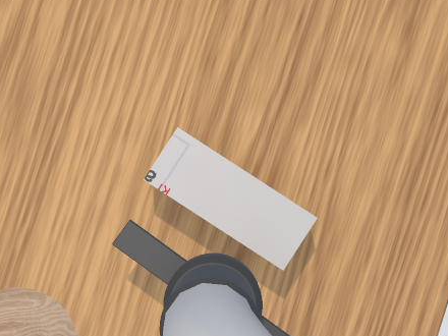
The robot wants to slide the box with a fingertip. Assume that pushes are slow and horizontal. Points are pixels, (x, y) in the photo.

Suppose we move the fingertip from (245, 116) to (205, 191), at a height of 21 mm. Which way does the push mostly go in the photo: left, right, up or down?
down

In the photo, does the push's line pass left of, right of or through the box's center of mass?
Left of it

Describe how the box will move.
It slides, and turns counterclockwise by about 25° (seen from above).
